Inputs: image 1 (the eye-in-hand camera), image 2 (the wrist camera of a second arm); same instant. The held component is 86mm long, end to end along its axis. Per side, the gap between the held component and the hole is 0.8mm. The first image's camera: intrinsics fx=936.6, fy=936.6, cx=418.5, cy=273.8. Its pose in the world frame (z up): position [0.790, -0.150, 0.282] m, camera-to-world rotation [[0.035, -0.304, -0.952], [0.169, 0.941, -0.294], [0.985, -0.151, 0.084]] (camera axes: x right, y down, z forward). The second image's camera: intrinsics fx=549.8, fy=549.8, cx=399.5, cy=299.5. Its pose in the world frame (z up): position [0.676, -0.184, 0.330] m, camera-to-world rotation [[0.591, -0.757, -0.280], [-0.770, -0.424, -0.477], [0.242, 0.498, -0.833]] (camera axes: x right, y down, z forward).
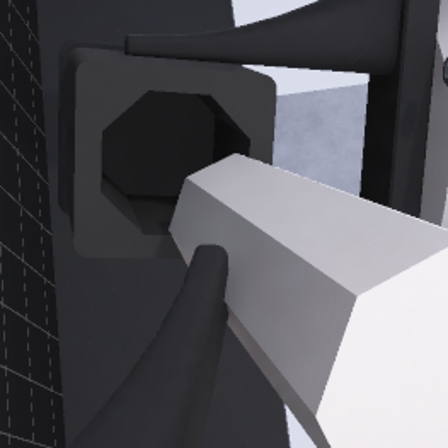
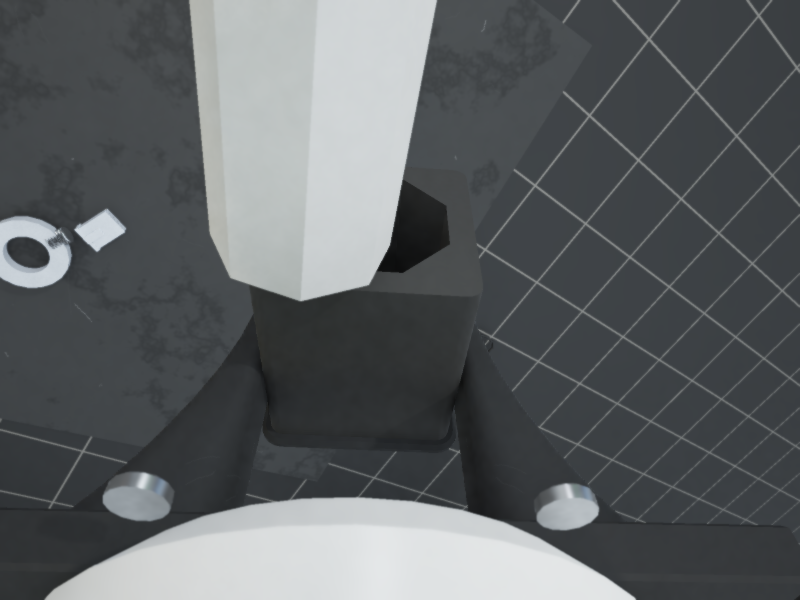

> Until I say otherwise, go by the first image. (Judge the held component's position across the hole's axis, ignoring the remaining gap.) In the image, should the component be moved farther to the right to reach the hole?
No
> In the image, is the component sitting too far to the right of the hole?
Yes
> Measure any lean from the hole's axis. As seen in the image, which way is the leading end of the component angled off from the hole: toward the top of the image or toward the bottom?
bottom
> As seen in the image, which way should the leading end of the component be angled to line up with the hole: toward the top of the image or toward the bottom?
top
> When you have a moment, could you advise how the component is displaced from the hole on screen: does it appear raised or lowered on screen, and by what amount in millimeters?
Lowered, 9.0 mm
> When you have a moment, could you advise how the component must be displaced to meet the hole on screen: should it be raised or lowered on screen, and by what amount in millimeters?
Raised, 9.0 mm
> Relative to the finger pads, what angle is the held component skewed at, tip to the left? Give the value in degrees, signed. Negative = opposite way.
17
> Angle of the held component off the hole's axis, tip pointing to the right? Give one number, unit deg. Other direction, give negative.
1
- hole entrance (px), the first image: (177, 165)
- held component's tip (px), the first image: (240, 223)
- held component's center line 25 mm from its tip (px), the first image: (275, 249)
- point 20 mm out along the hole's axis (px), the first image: (198, 191)
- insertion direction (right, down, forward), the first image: [-0.37, -0.27, 0.89]
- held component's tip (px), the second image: (302, 239)
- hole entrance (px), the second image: (370, 219)
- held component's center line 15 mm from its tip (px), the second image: (308, 123)
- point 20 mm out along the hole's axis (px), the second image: (377, 74)
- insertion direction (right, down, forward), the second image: [-0.07, 0.71, 0.70]
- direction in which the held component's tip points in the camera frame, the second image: [-0.16, 0.72, 0.68]
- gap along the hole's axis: 3.2 mm
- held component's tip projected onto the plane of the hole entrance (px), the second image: (303, 259)
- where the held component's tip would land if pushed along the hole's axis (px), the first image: (236, 219)
